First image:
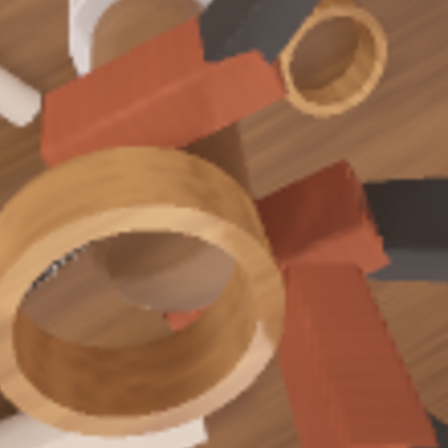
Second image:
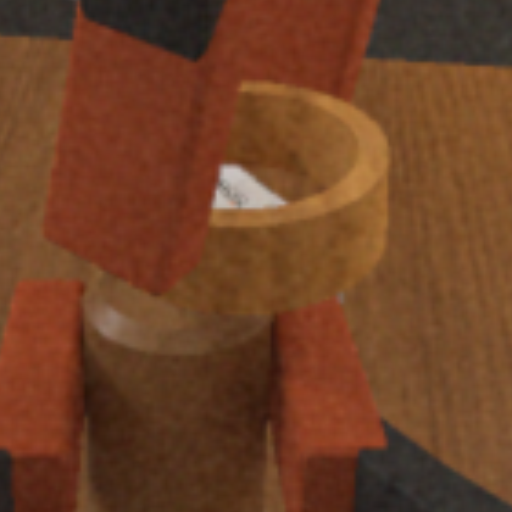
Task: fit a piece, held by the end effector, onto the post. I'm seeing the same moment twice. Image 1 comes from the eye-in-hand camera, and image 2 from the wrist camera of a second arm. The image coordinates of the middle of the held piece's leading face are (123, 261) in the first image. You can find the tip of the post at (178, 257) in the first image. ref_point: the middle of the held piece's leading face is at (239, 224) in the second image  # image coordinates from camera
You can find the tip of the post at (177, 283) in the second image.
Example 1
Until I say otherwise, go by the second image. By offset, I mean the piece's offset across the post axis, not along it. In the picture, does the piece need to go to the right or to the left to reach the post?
It needs to go to the left.
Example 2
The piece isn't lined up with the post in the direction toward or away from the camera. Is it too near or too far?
Too far
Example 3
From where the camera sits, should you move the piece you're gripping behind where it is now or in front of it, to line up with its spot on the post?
In front
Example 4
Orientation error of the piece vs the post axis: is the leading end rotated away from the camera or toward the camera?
Away
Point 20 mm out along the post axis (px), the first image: (191, 379)
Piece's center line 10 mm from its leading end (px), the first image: (135, 321)
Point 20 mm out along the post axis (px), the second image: (178, 127)
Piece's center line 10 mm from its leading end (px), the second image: (237, 151)
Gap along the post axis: 5.7 mm
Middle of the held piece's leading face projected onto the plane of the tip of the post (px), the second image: (237, 266)
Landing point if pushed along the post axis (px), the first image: (122, 230)
